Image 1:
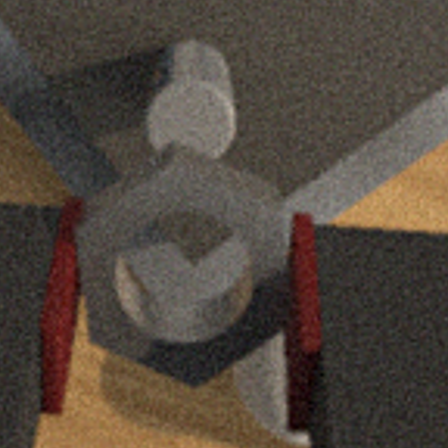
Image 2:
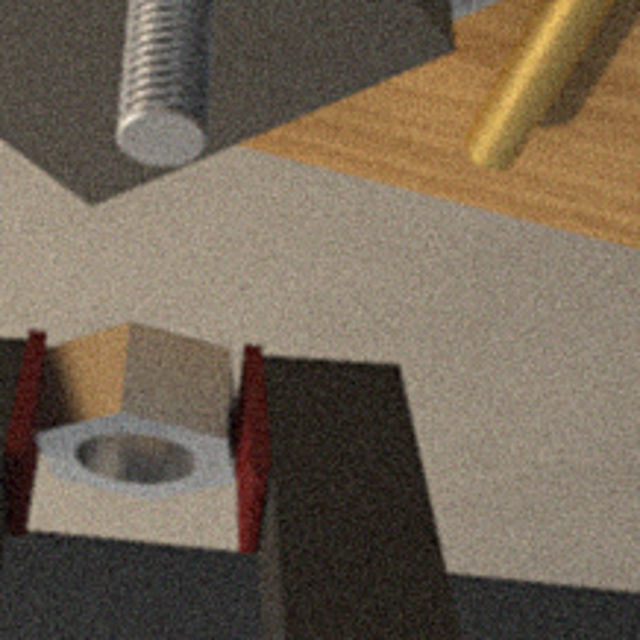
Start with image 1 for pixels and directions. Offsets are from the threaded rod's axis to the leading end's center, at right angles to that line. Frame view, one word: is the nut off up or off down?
down
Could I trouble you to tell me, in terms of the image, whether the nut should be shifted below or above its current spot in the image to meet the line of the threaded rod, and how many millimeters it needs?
Above, 4.9 mm
